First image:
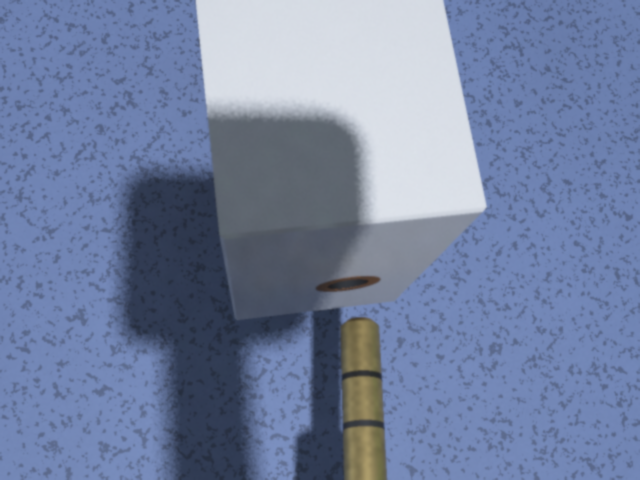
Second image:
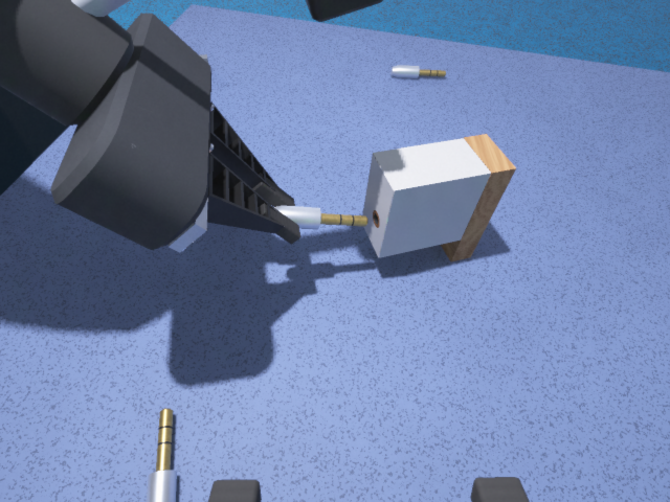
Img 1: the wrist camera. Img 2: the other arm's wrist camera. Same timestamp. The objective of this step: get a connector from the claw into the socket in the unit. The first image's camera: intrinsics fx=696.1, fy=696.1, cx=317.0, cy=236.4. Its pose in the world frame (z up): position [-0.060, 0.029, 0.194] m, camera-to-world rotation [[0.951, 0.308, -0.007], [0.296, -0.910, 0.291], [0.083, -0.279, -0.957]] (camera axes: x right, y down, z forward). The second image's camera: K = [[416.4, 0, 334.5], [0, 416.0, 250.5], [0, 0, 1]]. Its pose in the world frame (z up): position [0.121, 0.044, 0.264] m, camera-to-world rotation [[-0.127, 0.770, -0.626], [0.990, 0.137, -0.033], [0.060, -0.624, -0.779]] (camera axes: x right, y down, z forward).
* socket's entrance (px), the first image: [347, 284]
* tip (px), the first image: [359, 321]
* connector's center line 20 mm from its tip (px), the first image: [364, 447]
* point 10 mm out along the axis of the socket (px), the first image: [356, 344]
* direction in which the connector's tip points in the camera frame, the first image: [-0.01, -0.89, 0.46]
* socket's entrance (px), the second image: [376, 219]
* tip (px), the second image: [366, 221]
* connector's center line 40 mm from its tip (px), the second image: [301, 217]
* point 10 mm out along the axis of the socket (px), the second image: [360, 222]
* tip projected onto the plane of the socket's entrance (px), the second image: [376, 219]
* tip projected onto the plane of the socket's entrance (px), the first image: [353, 282]
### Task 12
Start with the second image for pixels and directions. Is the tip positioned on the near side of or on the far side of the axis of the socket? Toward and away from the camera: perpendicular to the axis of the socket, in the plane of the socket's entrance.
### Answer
near side
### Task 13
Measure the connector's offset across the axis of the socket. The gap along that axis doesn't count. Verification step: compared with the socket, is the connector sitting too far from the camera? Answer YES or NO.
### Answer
NO
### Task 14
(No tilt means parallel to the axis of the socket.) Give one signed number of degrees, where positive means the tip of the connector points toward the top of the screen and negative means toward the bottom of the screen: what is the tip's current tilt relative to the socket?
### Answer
-13.4
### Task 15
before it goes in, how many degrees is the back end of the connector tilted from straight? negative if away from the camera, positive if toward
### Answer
+3.4°
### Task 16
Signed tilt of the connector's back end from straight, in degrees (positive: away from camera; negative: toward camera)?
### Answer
-3.4°
